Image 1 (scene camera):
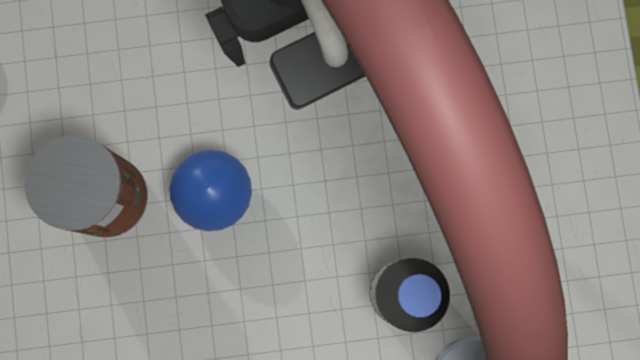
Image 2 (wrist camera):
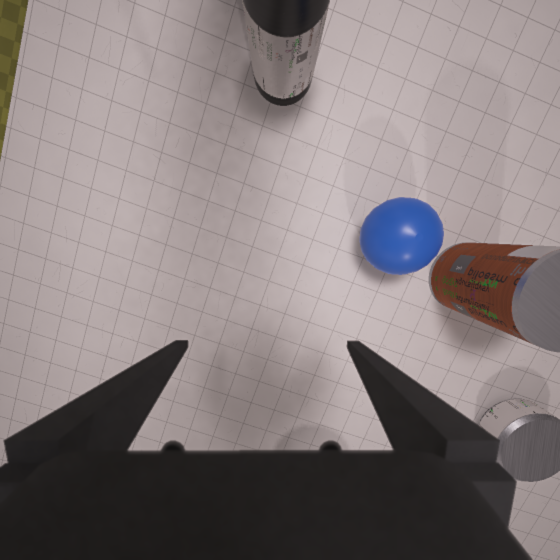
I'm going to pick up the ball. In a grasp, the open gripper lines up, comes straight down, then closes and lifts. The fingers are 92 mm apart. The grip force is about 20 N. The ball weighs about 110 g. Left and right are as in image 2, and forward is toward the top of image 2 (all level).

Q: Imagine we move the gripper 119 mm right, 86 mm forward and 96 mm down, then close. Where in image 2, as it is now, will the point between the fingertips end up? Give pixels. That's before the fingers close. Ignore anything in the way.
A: (405, 207)

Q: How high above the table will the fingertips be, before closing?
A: 43 mm

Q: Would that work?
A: No

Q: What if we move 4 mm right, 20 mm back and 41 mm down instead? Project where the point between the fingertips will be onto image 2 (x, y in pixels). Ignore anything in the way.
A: (275, 347)

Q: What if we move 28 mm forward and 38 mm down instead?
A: (269, 284)

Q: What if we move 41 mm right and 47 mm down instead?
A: (323, 317)

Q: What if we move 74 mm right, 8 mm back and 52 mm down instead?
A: (364, 326)

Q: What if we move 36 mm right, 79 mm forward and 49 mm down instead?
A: (319, 210)

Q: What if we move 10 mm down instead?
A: (268, 336)

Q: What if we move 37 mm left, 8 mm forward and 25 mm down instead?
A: (212, 317)
